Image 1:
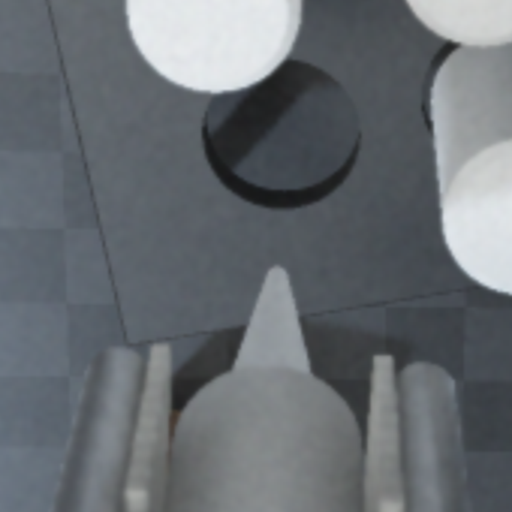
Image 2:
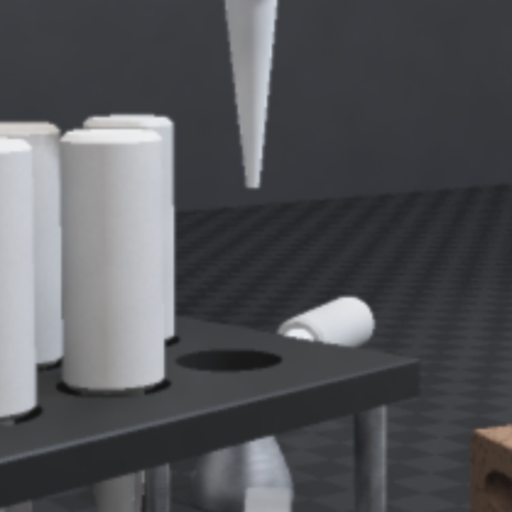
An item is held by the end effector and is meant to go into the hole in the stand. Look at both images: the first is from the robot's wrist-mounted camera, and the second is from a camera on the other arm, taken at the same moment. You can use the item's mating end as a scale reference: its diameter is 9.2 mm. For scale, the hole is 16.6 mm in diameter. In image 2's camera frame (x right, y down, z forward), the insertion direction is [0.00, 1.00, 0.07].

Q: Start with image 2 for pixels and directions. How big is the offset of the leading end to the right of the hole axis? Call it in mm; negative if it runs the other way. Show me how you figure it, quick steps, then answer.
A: Leading end at (252, 187), hole at (228, 360)
Gap along the axis ≈ 26.6 mm
Pushed straight in, it lands at (253, 355)
Its miss has a component of 24.9 px to the right
Scale that way ≈ 6.43 px/mm
Offset = 24.9 / 6.43 = 3.9 mm
Answer: 3.9
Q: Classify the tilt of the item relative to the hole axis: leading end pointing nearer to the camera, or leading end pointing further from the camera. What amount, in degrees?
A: 1° nearer
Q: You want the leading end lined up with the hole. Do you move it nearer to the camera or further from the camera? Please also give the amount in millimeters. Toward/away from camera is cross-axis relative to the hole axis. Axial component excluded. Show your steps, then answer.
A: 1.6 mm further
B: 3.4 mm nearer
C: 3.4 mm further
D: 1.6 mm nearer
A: Image 2: leading end at (252, 187), hole at (228, 360)
Image 1: leading end at (277, 275), hole at (281, 134)
Let g be the gap along the axis, d the offset away from image 2's camera, and s the offset to the right in image 2
s ≈ 3.9 mm
In image 2 it looks 26.8 mm out along the axis: 0.98 g + 0.21 d = 26.8
In image 1 it looks 1.2 mm across the axis (right is positive): 0.89 d - 0.46 s = 1.2
Solving: g = 26.6 mm, d = 3.4 mm
Answer: B
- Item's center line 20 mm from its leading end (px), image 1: (272, 366)
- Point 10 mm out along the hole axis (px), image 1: (277, 166)
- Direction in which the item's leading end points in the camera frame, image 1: [-0.04, -0.31, 0.95]
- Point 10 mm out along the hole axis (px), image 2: (228, 296)
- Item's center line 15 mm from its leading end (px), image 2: (251, 91)
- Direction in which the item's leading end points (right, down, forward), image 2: [0.01, 1.00, 0.05]
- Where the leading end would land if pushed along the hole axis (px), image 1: (287, 181)
